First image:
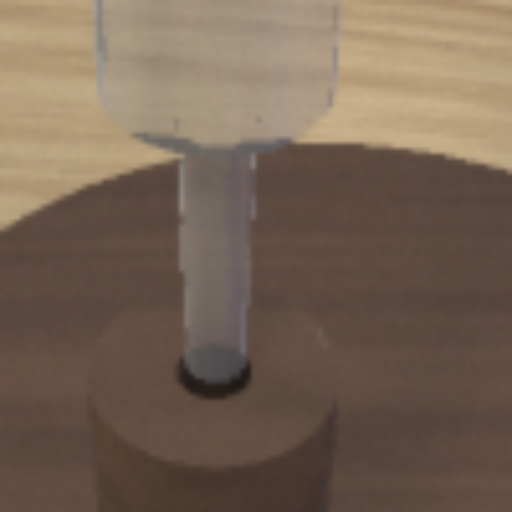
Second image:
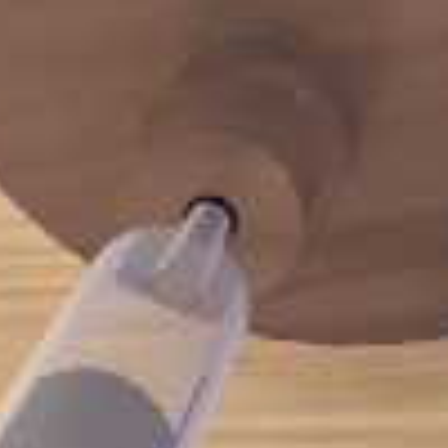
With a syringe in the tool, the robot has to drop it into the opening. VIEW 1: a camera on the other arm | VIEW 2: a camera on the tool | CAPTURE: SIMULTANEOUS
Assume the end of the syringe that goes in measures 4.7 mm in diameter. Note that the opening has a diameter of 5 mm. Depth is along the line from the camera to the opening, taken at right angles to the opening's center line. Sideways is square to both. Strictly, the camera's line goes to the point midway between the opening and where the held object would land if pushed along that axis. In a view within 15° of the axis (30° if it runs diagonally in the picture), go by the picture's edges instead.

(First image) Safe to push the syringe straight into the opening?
Yes. It's lined up and straight, so slide it straight in.
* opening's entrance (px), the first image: x=213, y=371
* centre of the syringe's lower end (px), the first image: x=215, y=361
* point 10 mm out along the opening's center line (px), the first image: x=214, y=263
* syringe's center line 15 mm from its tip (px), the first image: x=216, y=193
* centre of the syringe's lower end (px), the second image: x=209, y=222
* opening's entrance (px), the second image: x=210, y=220
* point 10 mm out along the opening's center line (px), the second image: x=192, y=253
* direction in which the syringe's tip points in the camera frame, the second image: [0.01, -0.35, 0.94]
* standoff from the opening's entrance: 0.9 mm
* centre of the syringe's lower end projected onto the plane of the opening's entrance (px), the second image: x=211, y=219
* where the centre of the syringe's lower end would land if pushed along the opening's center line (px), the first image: x=215, y=370
